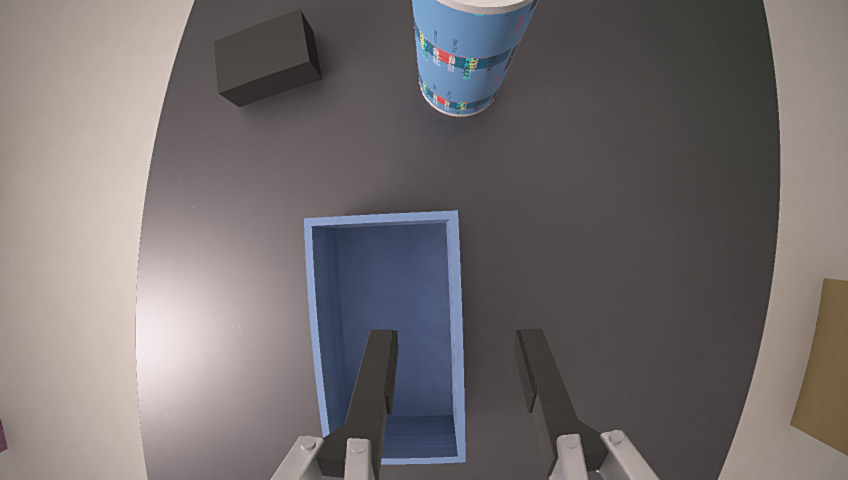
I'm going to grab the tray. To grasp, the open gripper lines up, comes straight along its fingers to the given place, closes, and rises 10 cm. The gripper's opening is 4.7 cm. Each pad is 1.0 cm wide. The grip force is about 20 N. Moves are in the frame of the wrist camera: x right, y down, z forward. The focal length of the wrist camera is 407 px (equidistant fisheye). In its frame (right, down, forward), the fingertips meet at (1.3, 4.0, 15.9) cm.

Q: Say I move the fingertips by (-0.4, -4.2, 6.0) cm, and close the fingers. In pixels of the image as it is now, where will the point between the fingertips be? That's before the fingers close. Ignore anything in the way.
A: (440, 235)

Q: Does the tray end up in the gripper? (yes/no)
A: yes
